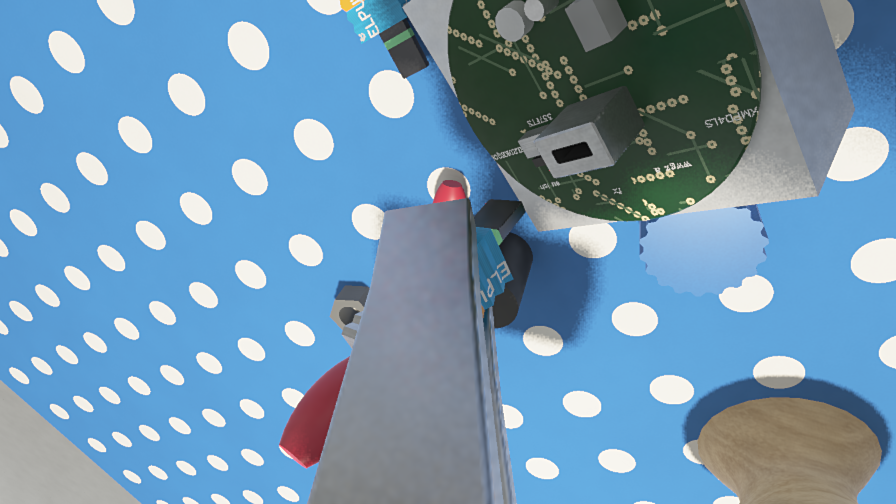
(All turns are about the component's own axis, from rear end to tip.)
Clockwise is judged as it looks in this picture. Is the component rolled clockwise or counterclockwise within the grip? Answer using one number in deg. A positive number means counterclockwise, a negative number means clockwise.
13.5

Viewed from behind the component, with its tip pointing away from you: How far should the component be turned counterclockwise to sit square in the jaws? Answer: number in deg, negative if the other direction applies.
-13.5

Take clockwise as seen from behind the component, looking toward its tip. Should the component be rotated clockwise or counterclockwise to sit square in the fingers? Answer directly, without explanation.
Clockwise
